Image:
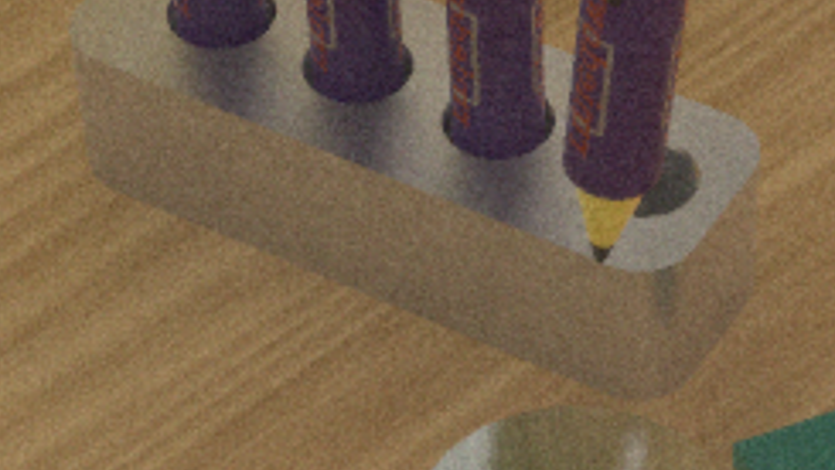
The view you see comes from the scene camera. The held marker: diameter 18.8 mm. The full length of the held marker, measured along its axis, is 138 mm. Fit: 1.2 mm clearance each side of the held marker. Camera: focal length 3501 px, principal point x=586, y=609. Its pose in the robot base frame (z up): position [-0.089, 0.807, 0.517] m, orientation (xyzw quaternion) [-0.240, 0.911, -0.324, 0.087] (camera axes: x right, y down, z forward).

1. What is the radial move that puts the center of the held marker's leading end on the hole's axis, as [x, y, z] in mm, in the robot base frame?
[5.9, -27.6, 0.0]

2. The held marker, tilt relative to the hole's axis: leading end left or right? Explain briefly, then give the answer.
Leading end at x=600, y=259
50 mm back along its center line: x=624, y=78
If it were straight, that would be at x=599, y=62
The difference has a component of 24.2 px right
At about 5.56 px/mm, that's 24.2 / 5.56 = 4.4 mm
Its upper end leans asin(4.4 / 50) = 5° that way, so its leading end points left
Final answer: Left

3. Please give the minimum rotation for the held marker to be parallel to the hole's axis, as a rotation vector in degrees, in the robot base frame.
[1, 6, 0]

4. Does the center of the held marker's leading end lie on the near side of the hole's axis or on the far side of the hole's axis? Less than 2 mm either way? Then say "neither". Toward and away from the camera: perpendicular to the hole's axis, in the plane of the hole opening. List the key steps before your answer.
Leading end at x=600, y=259, hole at x=642, y=176
Gap along the axis ≈ 4.0 mm
Pushed straight in, it lands at x=600, y=274
Its miss has a component of 97.7 px to the near side
Scale that way ≈ 3.63 px/mm
Offset = 97.7 / 3.63 = 26.9 mm
Final answer: Near side

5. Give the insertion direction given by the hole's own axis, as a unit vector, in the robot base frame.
[0.00, 0.00, -1.00]

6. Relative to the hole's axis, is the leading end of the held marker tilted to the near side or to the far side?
Far side

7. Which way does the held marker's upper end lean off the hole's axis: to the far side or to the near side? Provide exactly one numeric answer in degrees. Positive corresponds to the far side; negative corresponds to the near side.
-4
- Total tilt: 7°
